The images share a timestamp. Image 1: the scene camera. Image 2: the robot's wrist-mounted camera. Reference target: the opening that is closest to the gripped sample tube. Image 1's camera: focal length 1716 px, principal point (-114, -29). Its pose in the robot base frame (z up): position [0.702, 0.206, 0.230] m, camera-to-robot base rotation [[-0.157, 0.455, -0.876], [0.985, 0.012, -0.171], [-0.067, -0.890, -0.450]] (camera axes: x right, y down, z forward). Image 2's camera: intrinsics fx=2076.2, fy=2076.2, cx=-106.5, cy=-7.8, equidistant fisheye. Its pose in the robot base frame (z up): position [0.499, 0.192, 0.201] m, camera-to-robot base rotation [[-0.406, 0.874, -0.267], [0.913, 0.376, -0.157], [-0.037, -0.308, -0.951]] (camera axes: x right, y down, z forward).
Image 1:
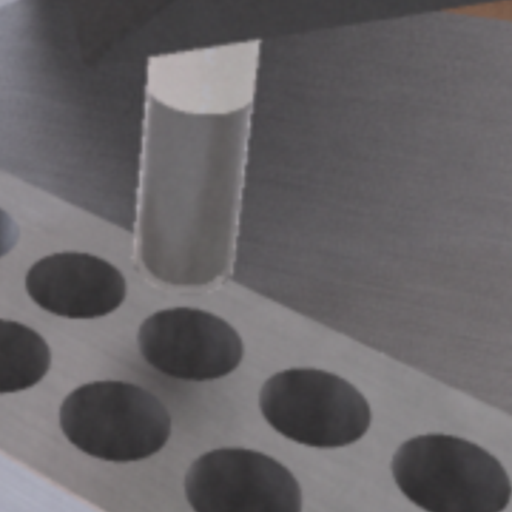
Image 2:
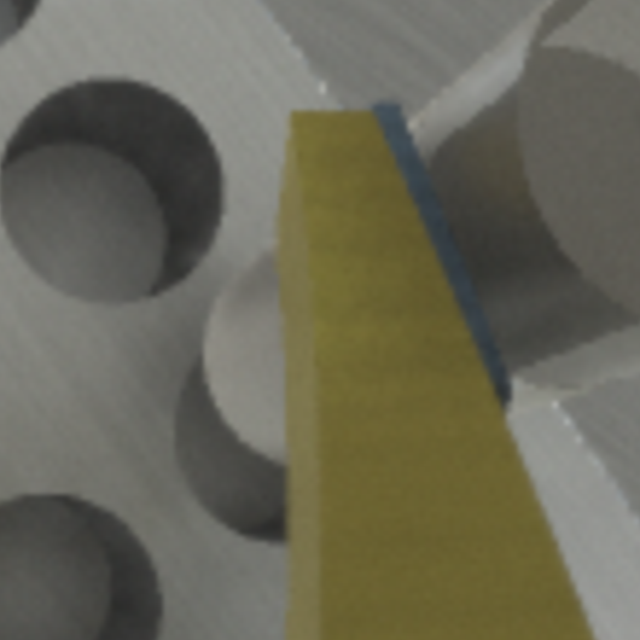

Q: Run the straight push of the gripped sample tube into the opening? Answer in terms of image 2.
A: Not yet. Tilt the gripped sample tube's back end 4° down in the image, pivoting on its tip. Move the gripped sample tube 4.8 mm down in the image. Then slide it straight in.
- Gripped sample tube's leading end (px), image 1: (182, 267)
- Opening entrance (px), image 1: (189, 343)
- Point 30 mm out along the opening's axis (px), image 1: (208, 196)
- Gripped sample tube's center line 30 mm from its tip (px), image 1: (198, 108)
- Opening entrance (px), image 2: (287, 429)
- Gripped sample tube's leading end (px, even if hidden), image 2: (314, 356)
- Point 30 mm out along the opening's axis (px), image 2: (387, 415)
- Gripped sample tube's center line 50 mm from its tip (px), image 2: (558, 218)
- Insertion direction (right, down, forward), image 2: [-0.02, 0.23, 0.97]
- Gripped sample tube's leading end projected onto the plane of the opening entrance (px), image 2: (279, 366)
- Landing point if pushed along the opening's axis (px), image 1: (175, 324)

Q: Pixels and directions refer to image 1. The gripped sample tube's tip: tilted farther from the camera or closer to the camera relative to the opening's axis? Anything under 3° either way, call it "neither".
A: Closer
